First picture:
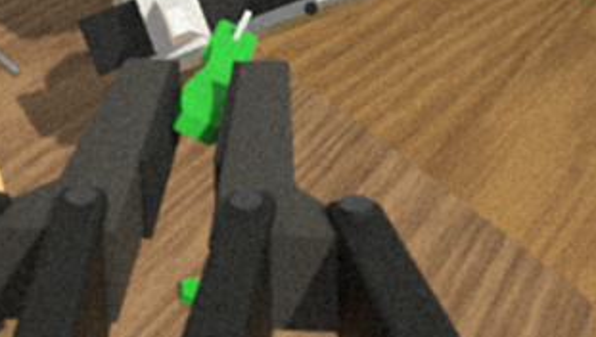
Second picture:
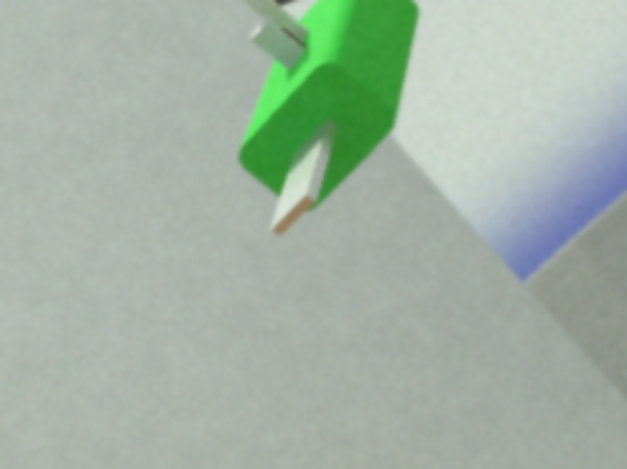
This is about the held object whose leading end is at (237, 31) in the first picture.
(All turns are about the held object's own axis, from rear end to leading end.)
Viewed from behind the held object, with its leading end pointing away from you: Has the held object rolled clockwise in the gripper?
yes
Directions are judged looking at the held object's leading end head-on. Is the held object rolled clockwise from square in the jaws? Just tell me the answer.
no
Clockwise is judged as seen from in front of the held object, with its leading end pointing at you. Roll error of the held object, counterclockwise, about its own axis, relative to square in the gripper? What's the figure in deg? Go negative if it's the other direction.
27
